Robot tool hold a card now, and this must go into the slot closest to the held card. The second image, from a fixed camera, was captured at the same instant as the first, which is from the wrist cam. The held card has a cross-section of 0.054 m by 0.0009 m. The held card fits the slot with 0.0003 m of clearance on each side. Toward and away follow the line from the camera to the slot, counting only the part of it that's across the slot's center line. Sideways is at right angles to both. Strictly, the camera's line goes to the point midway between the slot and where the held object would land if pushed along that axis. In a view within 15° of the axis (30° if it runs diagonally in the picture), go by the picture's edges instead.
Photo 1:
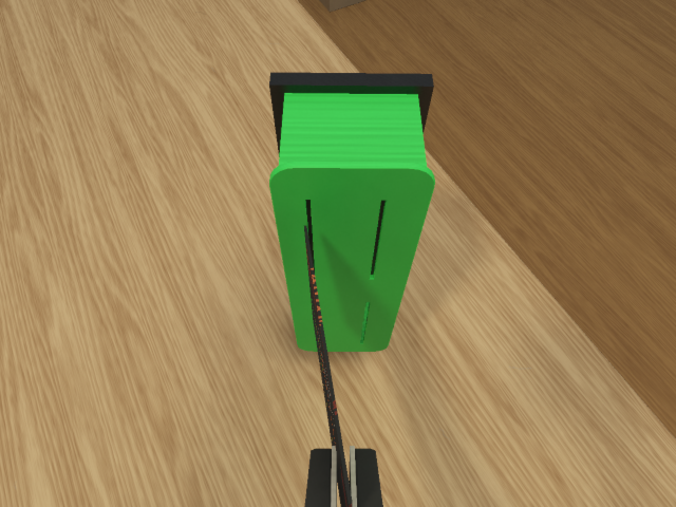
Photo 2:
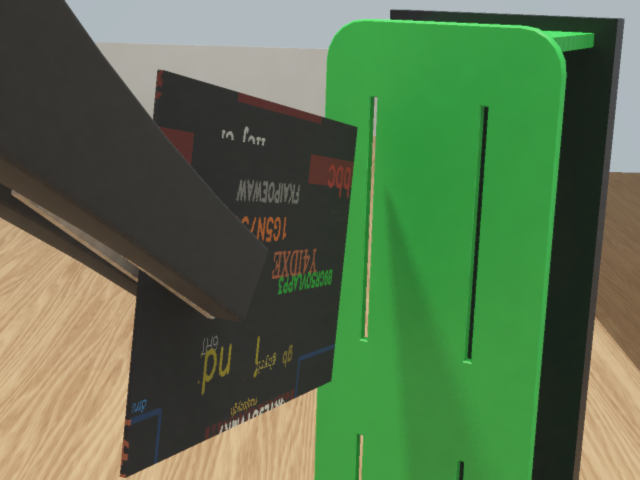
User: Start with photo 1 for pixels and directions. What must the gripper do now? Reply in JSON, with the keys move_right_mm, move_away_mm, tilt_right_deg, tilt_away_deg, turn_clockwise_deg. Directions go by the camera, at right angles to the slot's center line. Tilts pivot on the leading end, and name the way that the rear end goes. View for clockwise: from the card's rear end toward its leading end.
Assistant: {"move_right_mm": -0.1, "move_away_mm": -4.9, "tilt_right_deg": -8, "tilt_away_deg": 12, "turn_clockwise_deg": 1}
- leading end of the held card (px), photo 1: [309, 277]
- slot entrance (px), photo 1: [310, 244]
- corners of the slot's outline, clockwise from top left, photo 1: [305, 201], [310, 201], [315, 277], [311, 277]
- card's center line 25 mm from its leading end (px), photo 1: [318, 333]
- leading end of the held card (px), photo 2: [342, 254]
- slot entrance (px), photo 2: [368, 222]
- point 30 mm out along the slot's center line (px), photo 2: [299, 250]
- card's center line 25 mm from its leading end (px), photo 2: [301, 259]
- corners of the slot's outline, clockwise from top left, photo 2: [370, 100], [376, 101], [366, 337], [360, 336]
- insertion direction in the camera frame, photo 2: [0.49, -0.20, 0.85]
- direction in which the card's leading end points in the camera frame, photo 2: [0.33, -0.02, 0.94]
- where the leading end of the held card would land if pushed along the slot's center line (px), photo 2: [366, 243]
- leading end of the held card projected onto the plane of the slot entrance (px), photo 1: [310, 251]

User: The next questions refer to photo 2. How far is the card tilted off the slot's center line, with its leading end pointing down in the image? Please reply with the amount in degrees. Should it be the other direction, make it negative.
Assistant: 6

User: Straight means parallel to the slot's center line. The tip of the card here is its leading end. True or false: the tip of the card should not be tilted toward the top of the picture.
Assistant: False

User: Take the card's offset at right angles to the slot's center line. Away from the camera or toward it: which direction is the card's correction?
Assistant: Toward the camera.

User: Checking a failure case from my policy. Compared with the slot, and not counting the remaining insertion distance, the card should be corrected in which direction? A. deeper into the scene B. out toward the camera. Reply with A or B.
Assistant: B
